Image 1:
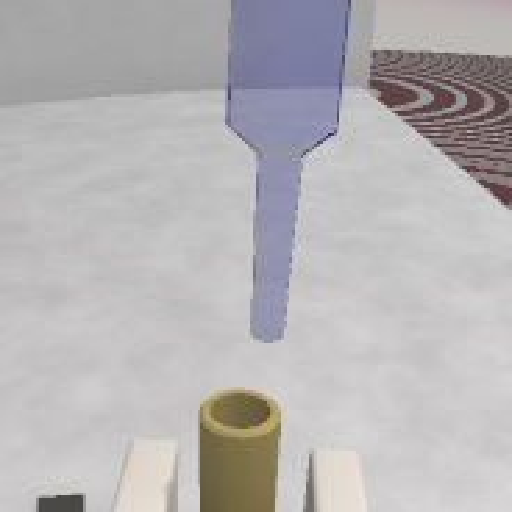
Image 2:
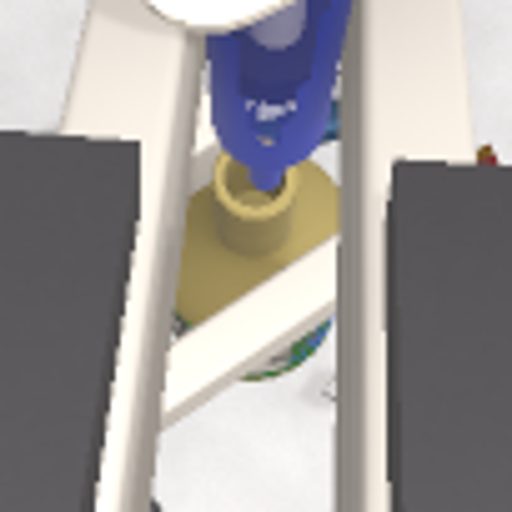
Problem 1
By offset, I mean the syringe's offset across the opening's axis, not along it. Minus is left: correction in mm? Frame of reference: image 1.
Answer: -2.7 mm
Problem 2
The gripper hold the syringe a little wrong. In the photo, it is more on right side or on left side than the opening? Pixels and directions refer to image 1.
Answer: Right side
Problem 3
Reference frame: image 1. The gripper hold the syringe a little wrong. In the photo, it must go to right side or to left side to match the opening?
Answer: Left side
